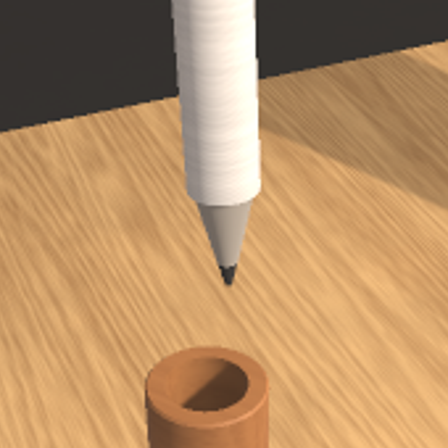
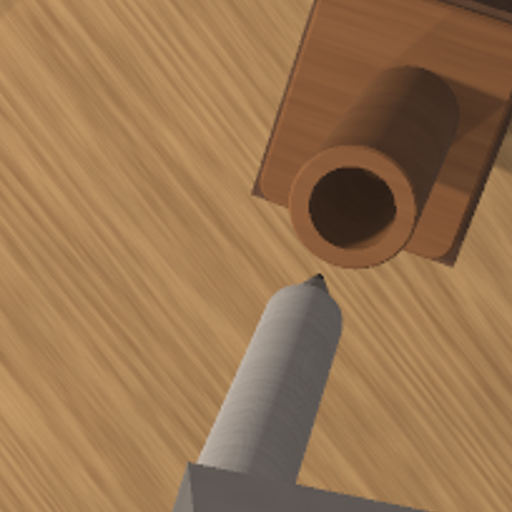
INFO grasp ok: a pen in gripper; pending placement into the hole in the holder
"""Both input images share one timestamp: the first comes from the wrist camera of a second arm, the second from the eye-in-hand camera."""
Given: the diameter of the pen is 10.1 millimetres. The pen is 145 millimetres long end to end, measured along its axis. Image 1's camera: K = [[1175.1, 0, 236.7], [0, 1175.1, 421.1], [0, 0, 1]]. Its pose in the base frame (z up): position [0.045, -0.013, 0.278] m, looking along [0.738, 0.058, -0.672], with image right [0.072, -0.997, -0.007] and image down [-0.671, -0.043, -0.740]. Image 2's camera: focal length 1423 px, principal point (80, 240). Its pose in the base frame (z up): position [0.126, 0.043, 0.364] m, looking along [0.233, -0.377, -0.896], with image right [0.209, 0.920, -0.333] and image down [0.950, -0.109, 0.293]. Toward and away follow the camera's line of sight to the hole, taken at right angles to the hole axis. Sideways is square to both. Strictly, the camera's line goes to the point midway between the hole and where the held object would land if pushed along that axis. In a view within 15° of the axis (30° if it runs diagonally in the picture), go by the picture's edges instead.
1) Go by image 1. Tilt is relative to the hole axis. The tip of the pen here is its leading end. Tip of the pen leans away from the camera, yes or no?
No

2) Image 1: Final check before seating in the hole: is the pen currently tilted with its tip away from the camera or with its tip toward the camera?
It is tilted with its tip 3° toward the camera.

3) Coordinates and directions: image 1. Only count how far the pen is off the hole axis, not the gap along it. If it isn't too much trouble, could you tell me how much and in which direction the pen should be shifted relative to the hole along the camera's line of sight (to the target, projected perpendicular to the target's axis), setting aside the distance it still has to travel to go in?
5 mm toward the camera

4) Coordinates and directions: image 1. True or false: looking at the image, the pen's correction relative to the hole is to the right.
False

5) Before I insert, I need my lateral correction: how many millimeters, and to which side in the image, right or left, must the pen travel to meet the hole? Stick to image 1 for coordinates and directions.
4 mm, left

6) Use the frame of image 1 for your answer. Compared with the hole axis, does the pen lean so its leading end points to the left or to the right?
Right

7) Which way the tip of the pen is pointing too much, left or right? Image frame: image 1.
It points too much to the right.
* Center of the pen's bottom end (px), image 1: (228, 284)
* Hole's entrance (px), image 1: (206, 383)
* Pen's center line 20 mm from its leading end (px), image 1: (221, 157)
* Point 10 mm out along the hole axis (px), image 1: (205, 330)
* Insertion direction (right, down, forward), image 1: [0.01, 0.74, 0.67]
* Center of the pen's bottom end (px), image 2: (319, 277)
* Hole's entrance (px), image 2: (352, 208)
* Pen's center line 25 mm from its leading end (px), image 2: (292, 350)
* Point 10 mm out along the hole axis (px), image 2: (340, 228)
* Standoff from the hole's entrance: 14 mm
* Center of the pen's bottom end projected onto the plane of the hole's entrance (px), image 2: (337, 246)
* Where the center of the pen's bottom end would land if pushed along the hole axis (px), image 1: (229, 361)

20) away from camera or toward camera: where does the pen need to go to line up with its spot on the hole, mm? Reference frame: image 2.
toward camera, 6 mm

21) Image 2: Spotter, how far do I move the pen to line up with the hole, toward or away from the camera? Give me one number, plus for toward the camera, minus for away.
+6 mm
